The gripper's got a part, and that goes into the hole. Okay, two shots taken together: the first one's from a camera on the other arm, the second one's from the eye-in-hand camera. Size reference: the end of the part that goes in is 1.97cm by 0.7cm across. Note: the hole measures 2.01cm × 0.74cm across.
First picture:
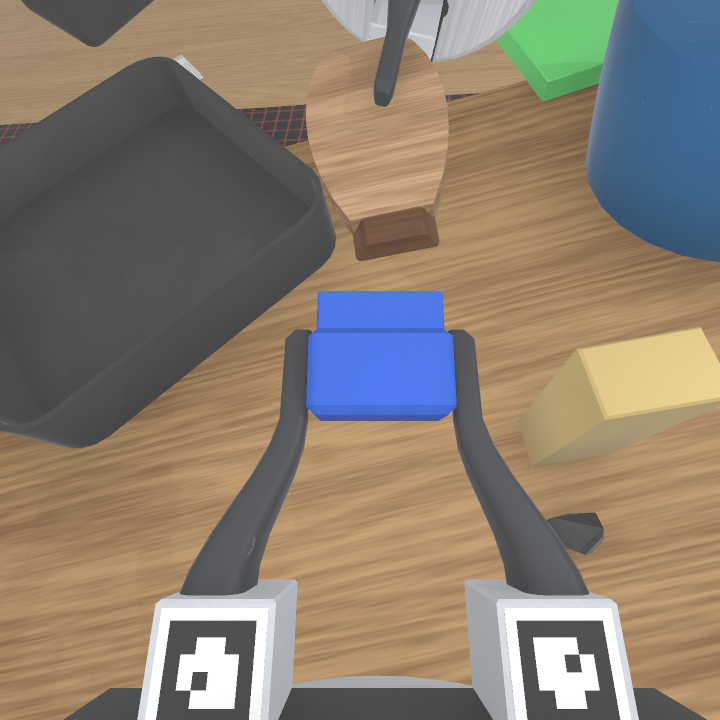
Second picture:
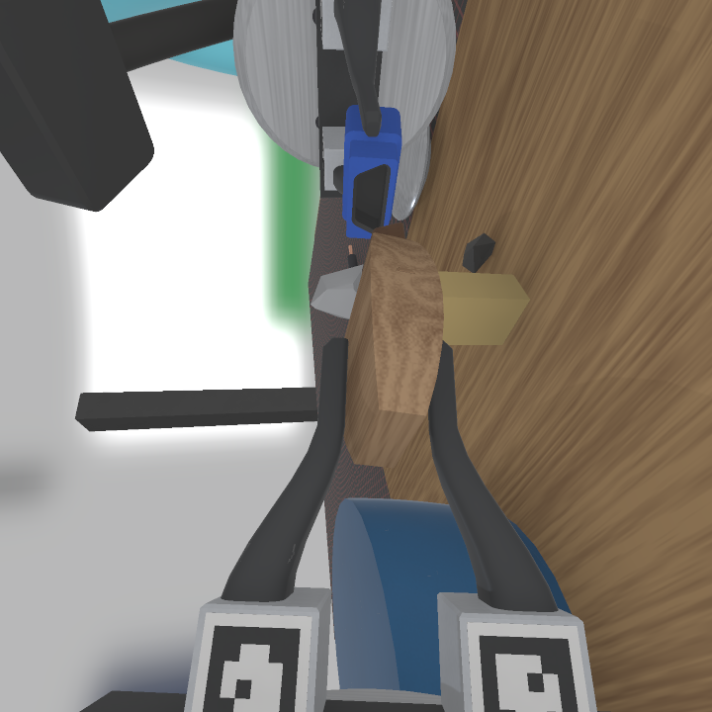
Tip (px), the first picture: (396, 247)
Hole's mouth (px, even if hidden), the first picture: (379, 302)
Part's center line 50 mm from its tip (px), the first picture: (367, 71)
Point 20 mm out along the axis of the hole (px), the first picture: (378, 218)
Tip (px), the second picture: (380, 252)
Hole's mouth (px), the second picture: (369, 202)
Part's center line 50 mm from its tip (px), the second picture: (386, 417)
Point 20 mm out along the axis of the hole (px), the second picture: (369, 253)
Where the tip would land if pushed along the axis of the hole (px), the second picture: (379, 216)
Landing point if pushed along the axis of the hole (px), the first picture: (398, 308)
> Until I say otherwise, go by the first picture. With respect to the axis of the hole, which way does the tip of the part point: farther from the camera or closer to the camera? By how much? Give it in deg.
Farther, 1 degree
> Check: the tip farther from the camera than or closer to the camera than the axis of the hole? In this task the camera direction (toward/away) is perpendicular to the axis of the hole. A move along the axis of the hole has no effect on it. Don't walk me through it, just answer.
Farther
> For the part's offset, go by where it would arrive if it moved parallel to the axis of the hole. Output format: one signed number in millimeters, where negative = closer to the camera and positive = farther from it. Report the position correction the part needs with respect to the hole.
-3.3
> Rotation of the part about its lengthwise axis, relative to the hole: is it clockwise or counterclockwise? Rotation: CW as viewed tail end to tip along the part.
Clockwise
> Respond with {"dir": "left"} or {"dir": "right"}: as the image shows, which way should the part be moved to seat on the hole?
{"dir": "left"}
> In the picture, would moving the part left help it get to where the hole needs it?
Yes
